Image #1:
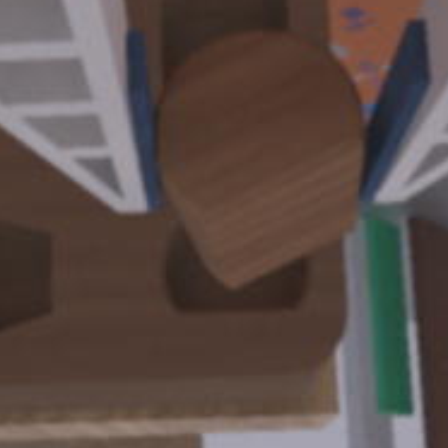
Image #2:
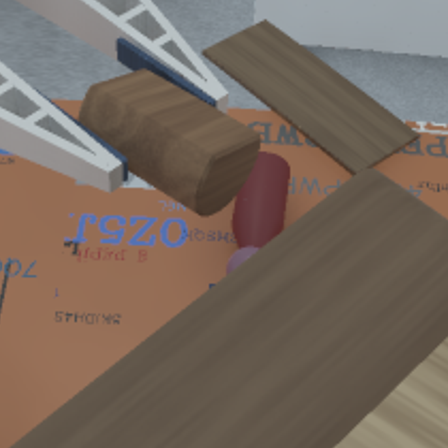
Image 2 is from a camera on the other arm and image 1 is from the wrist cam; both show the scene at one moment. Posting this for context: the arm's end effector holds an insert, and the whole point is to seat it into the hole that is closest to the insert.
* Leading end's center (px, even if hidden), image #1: (273, 221)
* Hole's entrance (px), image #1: (235, 265)
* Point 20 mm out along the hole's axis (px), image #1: (238, 233)
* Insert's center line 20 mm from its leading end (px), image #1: (265, 179)
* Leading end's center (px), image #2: (231, 171)
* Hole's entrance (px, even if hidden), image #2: (314, 261)
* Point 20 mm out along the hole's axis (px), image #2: (249, 213)
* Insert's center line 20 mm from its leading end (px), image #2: (166, 133)
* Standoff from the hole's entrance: 31 mm
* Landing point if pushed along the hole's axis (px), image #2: (330, 244)
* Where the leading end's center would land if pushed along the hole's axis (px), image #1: (262, 273)
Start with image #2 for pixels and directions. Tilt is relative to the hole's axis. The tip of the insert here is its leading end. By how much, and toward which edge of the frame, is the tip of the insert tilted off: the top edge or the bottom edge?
5° toward the top edge
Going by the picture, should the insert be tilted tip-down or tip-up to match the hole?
tip-down
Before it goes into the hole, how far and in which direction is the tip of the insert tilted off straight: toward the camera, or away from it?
5° away from the camera
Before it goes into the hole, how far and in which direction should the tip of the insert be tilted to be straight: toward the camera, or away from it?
5° toward the camera
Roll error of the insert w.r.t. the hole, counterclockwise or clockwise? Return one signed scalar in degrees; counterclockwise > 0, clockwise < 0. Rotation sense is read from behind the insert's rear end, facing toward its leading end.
23
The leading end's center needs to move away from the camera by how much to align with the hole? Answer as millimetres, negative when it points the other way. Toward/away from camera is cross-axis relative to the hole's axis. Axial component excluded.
-2
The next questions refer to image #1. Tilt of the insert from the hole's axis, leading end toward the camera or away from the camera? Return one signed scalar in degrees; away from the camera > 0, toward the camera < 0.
3
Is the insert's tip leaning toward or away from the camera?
It's leaning away from the camera.
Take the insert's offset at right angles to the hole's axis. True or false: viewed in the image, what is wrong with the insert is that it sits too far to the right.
True
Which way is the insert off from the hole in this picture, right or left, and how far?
Right, 5 mm
